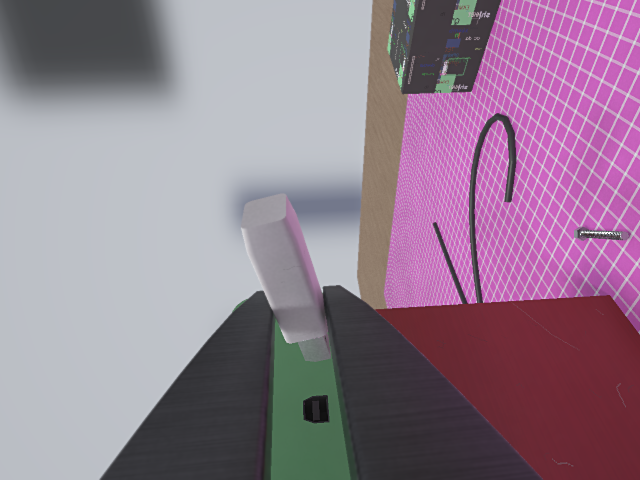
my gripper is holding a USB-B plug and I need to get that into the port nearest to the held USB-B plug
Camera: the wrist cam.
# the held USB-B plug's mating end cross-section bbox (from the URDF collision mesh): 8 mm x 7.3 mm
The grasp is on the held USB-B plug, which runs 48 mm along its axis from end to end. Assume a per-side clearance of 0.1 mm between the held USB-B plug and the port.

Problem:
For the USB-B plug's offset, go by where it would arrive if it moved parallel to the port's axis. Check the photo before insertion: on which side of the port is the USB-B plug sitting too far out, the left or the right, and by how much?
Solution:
The right, 1.2 mm
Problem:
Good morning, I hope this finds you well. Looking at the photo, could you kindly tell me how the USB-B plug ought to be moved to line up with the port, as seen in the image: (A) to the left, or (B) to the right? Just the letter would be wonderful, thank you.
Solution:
A
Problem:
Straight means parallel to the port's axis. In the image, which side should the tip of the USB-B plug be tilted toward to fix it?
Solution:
Left
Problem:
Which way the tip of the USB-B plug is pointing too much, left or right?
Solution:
It points too much to the right.
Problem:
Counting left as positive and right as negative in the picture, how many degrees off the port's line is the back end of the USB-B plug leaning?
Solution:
13°
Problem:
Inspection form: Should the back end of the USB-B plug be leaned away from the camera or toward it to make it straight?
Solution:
The back end should be leaned 9° toward the camera.
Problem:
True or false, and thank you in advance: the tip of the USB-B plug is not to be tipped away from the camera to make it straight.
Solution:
False
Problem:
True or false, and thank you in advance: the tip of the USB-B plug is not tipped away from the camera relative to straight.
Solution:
True
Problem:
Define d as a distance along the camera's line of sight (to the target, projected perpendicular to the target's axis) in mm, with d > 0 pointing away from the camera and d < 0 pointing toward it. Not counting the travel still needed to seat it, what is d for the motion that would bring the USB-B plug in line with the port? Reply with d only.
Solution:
-3.3
